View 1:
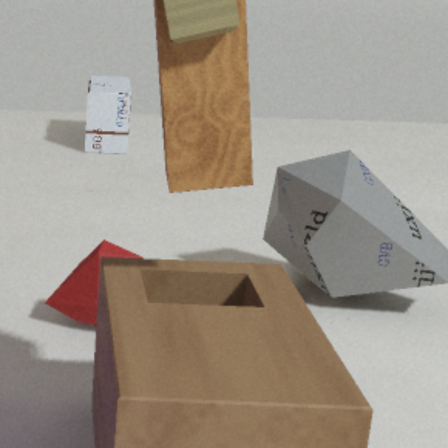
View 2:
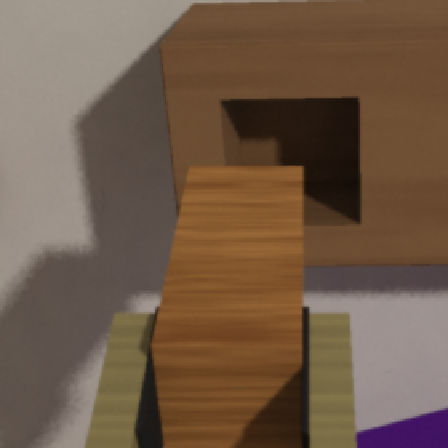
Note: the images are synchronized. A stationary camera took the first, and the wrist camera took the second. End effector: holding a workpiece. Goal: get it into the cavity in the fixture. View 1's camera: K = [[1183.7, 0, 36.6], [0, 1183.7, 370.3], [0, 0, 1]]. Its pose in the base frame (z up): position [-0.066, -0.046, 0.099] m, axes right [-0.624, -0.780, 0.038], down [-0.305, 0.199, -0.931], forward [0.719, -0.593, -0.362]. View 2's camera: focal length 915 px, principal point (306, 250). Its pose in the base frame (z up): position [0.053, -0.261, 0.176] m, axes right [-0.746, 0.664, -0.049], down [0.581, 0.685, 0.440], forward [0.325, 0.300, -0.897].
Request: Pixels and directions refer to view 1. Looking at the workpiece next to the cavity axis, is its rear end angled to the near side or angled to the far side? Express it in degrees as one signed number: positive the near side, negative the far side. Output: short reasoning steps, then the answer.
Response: If it were straight, the workpiece would be seen about 78° from end-on
It's seen about 75° from end-on
Its rear end leans 78 - 75 = 3° to the near side, so its leading end points to the far side
Answer: 3
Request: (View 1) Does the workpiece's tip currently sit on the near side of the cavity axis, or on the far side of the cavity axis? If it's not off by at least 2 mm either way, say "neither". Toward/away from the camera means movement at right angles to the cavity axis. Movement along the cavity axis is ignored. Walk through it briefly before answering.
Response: View 1: leading end at (207, 178), cavity at (199, 287)
View 2: leading end at (248, 214), cavity at (292, 164)
Let g be the gap along the axis, d the offset away from view 1's camera, and s the offset to the right in view 1
s ≈ -0.4 mm
In view 1 it looks 22.7 mm out along the axis: 0.96 g + 0.29 d = 22.7
In view 2 it looks -5.3 mm across the axis (right is positive): -1.0 d - 0.07 s = -5.3
Solving: g = 22.0 mm, d = 5.3 mm
Answer: Far side
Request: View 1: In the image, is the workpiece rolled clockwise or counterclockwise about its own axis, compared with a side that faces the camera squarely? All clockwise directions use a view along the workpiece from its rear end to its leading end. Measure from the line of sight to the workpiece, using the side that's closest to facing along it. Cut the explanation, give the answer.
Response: Counterclockwise
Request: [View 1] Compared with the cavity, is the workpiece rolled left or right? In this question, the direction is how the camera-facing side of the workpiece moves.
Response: Left
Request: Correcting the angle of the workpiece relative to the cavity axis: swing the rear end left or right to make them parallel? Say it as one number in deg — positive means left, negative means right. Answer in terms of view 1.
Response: -8
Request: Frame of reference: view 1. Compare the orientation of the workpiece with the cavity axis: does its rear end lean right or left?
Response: Left
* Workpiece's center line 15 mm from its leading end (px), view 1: (203, 106)
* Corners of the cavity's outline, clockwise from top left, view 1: (140, 269), (247, 273), (265, 307), (147, 302)
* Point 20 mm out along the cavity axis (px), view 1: (208, 194)
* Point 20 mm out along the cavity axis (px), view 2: (284, 210)
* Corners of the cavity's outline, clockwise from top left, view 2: (219, 99), (359, 96), (361, 225), (229, 226)
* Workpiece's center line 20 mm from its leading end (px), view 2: (240, 293)
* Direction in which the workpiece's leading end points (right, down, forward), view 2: [0.00, -0.57, 0.82]
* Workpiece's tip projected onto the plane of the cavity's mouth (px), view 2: (261, 162)
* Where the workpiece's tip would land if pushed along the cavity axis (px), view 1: (198, 280)
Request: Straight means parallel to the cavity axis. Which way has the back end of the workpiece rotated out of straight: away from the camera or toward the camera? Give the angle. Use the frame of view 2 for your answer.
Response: Away from the camera, 8°
